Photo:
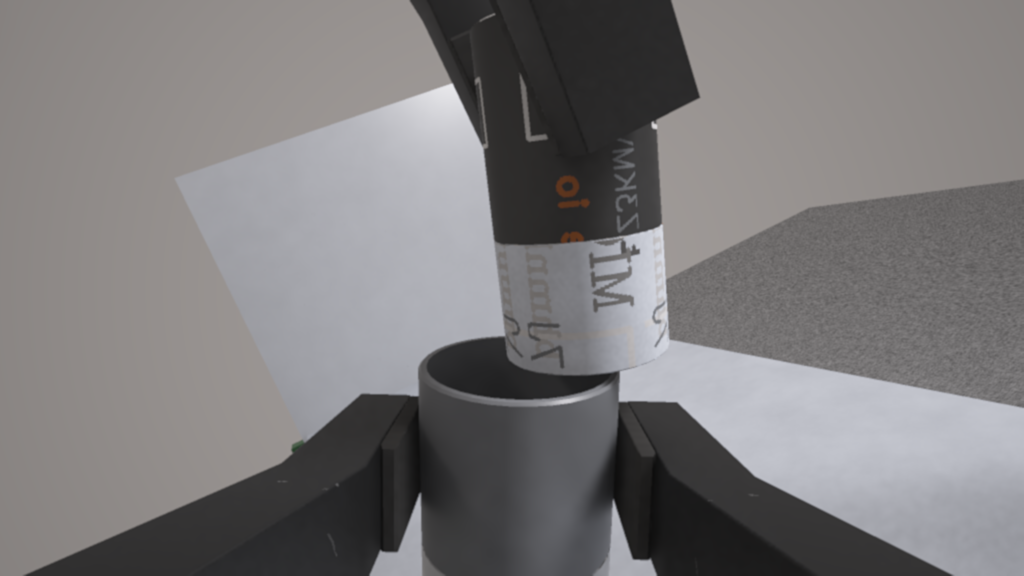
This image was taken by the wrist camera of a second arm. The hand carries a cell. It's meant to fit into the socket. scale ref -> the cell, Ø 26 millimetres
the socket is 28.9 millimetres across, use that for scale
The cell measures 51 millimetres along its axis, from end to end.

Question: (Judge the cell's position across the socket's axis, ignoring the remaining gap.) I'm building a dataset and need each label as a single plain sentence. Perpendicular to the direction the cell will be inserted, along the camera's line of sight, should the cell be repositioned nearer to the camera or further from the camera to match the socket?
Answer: It should be repositioned nearer to the camera.
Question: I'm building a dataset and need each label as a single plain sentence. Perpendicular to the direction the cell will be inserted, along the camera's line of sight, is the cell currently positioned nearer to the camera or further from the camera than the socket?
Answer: It is positioned further from the camera.
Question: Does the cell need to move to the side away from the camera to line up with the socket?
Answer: No
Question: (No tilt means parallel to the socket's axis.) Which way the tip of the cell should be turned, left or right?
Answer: It should be turned to the left.
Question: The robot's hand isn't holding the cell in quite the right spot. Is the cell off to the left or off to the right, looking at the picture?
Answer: It's off to the right.
